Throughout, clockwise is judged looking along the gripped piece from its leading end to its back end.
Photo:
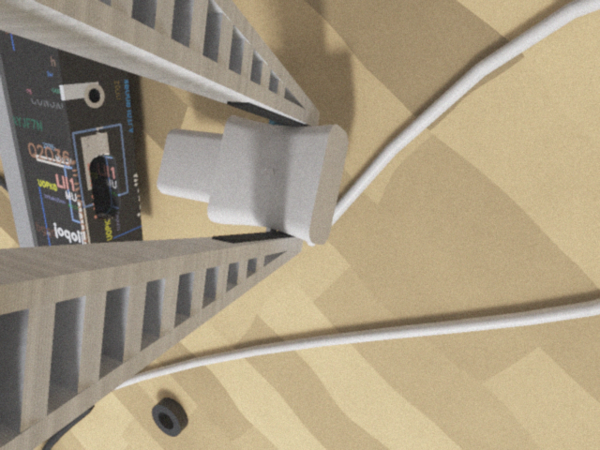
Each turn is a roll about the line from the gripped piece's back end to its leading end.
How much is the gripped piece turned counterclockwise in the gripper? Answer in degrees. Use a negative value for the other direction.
7.8
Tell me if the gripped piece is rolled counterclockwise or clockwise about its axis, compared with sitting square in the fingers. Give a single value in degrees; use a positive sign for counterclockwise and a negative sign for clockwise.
7.8
